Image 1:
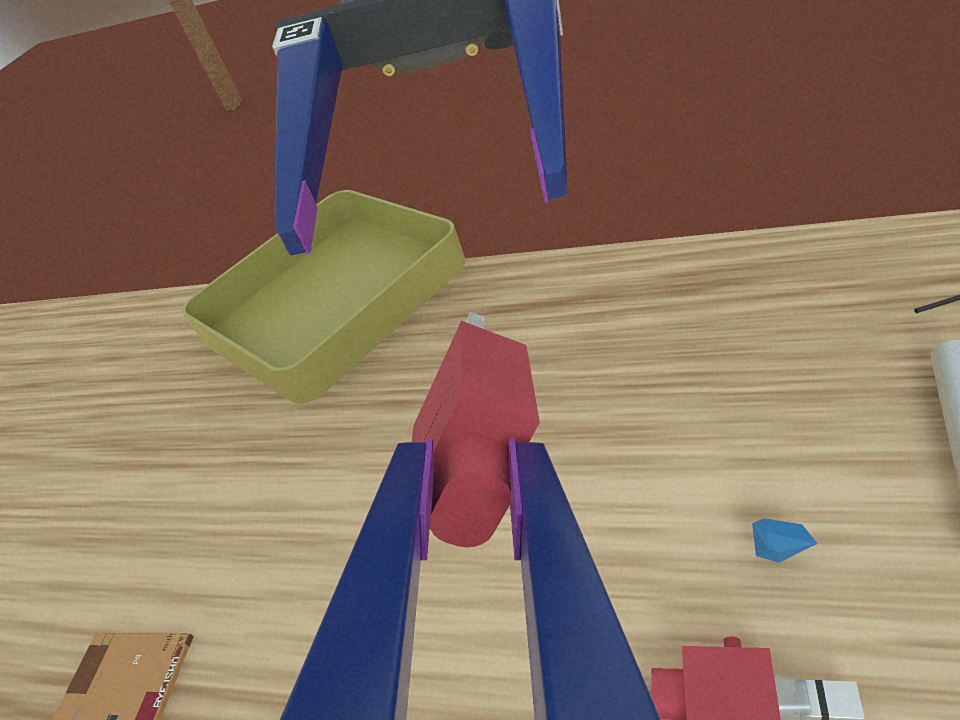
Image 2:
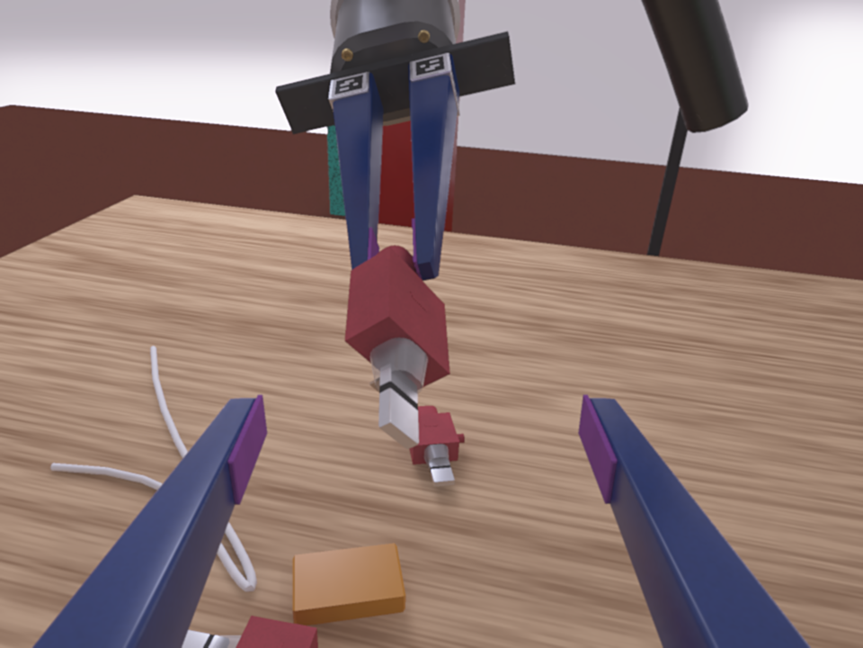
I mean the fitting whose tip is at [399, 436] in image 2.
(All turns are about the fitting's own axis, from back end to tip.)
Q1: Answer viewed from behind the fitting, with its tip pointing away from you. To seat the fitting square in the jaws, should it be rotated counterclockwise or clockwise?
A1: counterclockwise
